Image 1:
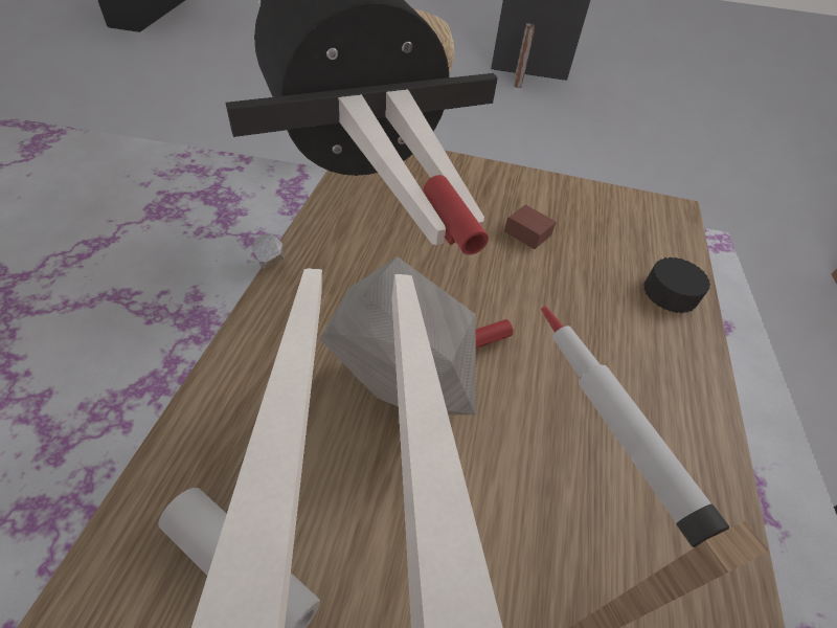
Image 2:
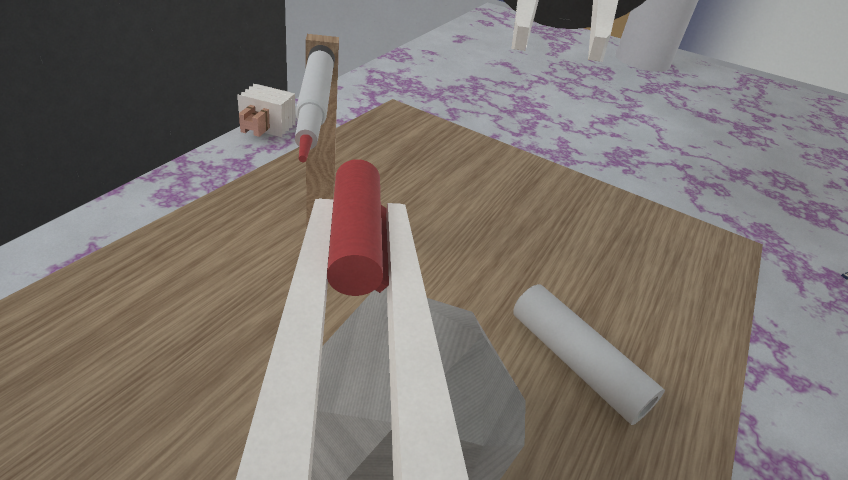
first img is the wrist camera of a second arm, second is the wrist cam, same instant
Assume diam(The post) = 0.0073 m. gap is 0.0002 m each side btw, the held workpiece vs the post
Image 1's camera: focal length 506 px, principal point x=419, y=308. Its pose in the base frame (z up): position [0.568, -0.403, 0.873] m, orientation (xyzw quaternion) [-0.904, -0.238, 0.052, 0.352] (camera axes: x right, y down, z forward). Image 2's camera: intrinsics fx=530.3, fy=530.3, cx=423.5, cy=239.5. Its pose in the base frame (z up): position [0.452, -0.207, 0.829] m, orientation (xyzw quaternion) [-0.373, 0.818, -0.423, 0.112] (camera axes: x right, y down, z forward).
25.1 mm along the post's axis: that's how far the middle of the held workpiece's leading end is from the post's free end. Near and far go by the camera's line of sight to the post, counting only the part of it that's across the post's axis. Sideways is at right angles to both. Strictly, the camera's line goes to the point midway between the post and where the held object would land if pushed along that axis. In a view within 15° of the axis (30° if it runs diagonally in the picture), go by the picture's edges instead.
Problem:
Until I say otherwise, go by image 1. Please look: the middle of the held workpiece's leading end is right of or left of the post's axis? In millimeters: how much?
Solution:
6.1 mm left

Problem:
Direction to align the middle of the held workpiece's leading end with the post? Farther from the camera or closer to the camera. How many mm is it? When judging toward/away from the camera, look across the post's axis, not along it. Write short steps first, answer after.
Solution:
Image 1: leading end at x=475, y=243, post at x=543, y=308
Image 2: leading end at x=357, y=177, post at x=302, y=158
Let g be the gap along the axis, d the offset away from image 1's camera, and s the offset to the right in image 1
s ≈ -6.1 mm
In image 1 it looks 30.6 mm out along the axis: 0.87 g - 0.49 d - 0.01 s = 30.6
In image 2 it looks 1.6 mm out along the axis: 0.52 g + 0.77 d - 0.37 s = 1.6
Solving: g = 25.1 mm, d = -17.8 mm
=> 17.8 mm farther
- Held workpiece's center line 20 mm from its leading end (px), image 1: x=450, y=208
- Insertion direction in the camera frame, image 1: [0.37, 0.71, -0.59]
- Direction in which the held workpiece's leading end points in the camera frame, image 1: [0.37, 0.71, -0.59]
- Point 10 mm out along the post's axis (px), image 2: x=298, y=178
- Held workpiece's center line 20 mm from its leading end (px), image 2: x=356, y=230
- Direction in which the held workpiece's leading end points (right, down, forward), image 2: [-0.08, -0.63, 0.77]
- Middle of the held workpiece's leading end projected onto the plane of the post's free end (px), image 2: x=359, y=127
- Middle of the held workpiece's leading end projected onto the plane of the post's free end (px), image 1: x=511, y=296
